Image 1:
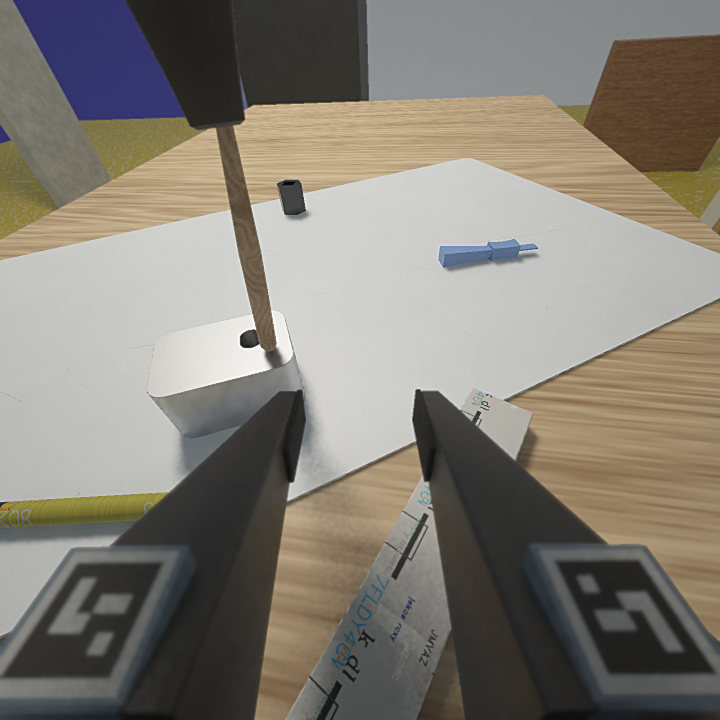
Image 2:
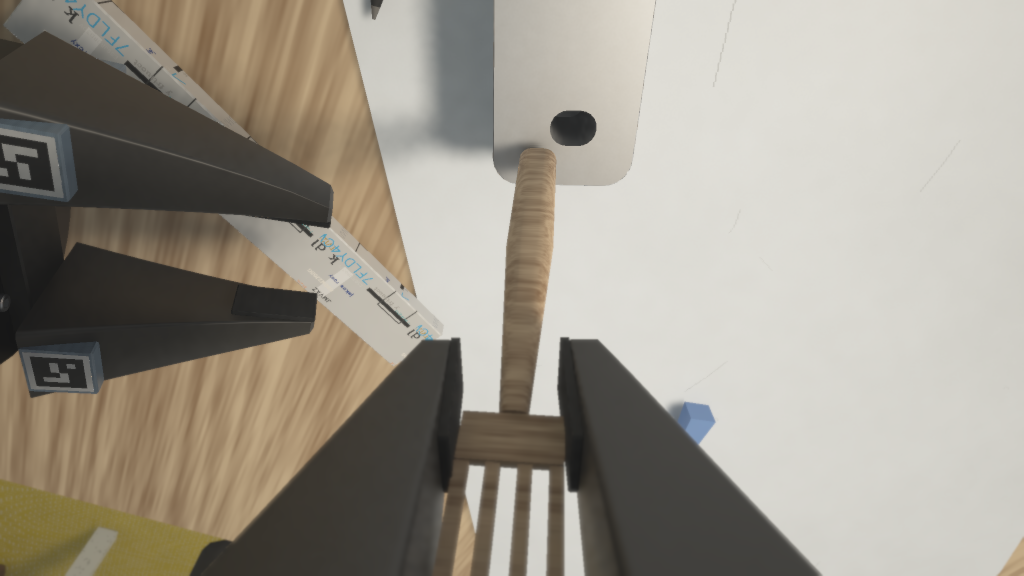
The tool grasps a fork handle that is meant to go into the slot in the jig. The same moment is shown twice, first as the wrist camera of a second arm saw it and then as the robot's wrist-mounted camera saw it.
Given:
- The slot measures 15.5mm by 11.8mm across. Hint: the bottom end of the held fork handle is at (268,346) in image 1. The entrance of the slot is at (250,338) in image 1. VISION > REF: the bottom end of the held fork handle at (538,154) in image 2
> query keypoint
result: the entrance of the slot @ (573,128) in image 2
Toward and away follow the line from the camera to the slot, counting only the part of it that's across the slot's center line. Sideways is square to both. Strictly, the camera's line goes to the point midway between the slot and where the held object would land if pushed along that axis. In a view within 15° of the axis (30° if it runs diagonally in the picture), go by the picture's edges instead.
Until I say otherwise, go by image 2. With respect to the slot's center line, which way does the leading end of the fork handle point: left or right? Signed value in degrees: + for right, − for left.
6
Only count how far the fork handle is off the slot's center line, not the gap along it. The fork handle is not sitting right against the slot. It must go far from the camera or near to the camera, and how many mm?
Near to the camera, by 5.3 mm.
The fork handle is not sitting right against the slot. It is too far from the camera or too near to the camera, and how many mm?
Too far from the camera, by 5.3 mm.
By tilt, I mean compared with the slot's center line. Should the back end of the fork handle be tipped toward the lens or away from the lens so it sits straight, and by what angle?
Toward the lens, 4°
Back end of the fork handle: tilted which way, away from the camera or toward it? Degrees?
Away from the camera, 4°
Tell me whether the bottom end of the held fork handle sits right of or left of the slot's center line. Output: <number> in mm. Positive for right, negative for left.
-13.2
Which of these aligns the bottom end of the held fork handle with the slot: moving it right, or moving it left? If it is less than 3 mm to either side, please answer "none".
right
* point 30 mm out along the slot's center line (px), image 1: (232,291)
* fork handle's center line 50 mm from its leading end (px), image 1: (251,260)
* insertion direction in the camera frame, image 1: [0.05, 0.69, 0.72]
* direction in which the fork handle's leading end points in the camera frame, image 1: [-0.07, 0.65, 0.75]
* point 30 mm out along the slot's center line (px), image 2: (583,159)
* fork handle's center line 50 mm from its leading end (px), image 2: (530,235)
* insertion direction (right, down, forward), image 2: [0.00, -0.54, 0.84]
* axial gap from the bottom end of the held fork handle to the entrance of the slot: 1.4 mm
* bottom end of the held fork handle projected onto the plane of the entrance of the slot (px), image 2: (538,153)
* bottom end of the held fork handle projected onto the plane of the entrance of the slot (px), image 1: (269,348)
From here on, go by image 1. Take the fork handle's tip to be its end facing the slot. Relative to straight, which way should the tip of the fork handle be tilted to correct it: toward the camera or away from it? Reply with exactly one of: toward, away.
toward
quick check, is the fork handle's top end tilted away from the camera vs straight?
no
